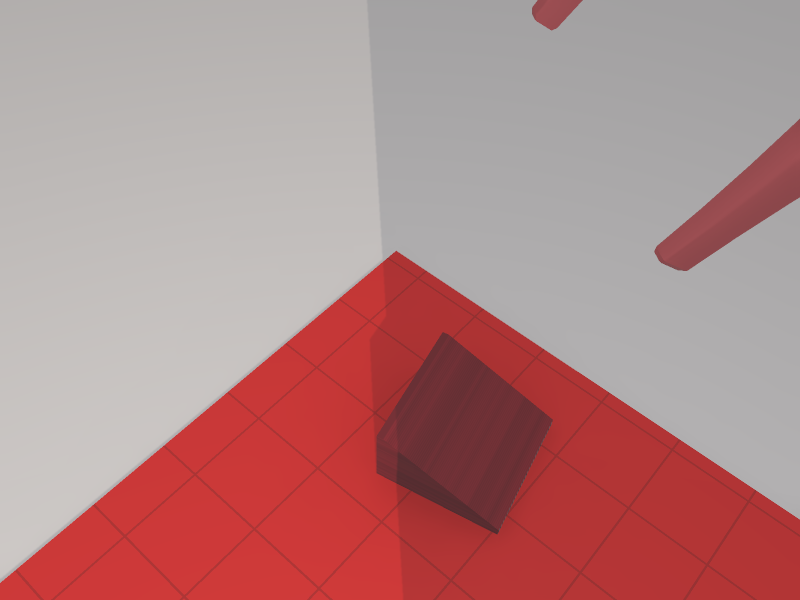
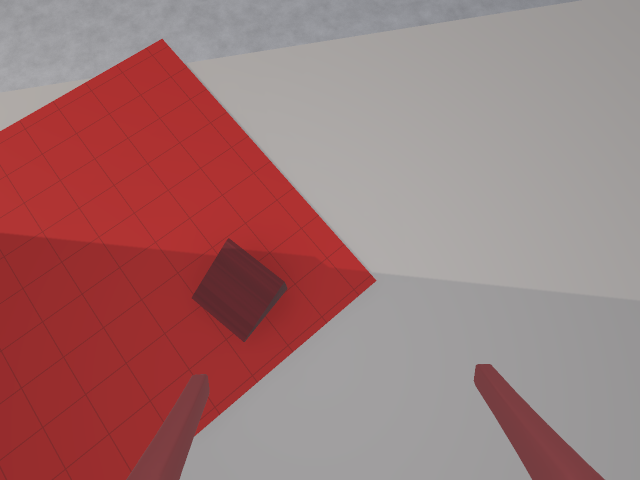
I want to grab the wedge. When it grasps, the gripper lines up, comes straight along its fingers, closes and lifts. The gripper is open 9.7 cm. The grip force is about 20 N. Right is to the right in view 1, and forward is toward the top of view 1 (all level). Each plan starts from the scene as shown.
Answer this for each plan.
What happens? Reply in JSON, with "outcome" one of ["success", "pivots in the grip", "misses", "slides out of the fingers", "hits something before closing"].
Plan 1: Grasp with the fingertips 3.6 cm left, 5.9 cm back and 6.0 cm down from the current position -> {"outcome": "slides out of the fingers"}
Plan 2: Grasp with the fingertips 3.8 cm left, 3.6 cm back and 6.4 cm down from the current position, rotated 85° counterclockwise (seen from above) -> {"outcome": "slides out of the fingers"}
